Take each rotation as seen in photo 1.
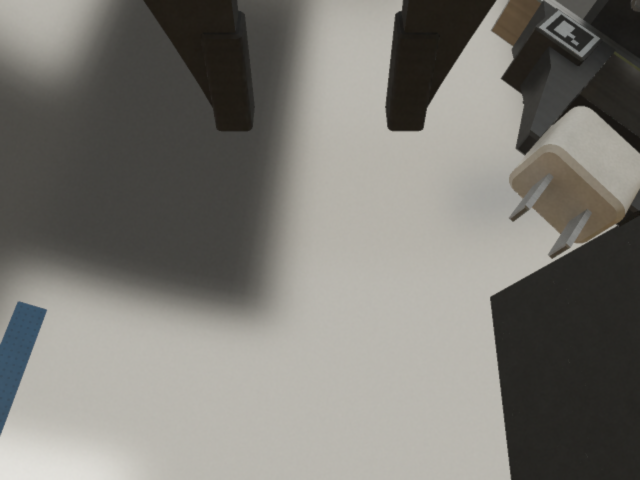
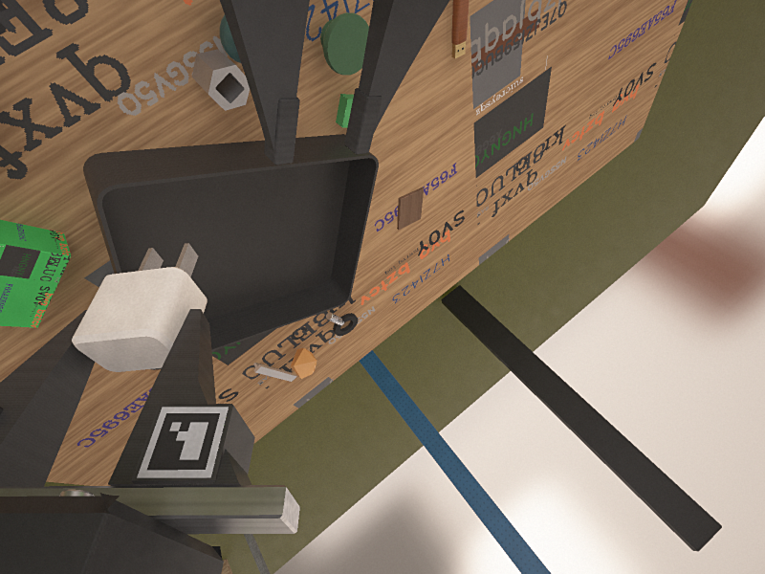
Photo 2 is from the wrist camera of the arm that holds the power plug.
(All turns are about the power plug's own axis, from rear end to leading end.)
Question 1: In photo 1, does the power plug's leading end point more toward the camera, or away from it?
Toward
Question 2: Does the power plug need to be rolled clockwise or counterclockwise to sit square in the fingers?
Counterclockwise
